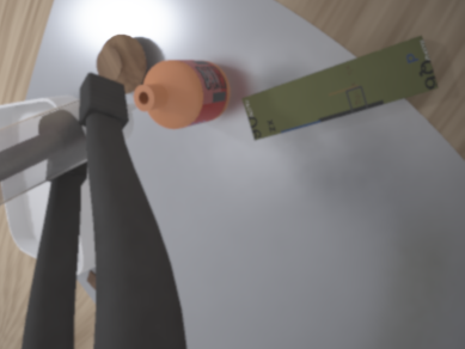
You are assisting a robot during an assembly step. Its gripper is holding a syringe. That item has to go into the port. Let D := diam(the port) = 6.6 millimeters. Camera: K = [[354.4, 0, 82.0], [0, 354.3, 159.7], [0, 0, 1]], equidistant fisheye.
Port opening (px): (143,98)
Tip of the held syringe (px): (133,107)
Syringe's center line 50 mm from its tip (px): (40,148)
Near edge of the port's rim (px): (148,97)
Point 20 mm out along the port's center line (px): (115,101)
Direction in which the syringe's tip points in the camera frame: [0.73, -0.38, 0.57]
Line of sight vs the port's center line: 40 degrees
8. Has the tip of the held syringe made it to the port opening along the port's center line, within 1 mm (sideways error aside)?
No
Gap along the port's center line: 21 mm
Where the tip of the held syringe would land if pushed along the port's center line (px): (162,102)
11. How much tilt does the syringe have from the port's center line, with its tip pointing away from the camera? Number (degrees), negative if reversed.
-1
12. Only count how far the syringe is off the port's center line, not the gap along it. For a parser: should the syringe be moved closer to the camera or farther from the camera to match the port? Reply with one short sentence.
It should be moved farther from the camera.
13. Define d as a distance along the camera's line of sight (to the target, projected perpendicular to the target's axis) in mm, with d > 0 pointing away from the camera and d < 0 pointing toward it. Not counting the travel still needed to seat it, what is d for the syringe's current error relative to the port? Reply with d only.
-11
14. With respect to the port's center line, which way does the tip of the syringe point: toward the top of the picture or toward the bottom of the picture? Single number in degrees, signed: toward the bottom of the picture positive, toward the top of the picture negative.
-10
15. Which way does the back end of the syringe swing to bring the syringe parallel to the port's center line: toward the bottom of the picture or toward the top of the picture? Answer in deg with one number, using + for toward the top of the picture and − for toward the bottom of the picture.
10
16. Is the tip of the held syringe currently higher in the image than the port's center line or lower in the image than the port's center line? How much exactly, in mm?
Lower, 3 mm
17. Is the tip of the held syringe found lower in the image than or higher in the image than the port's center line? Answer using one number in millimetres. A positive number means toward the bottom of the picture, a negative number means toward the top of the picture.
3
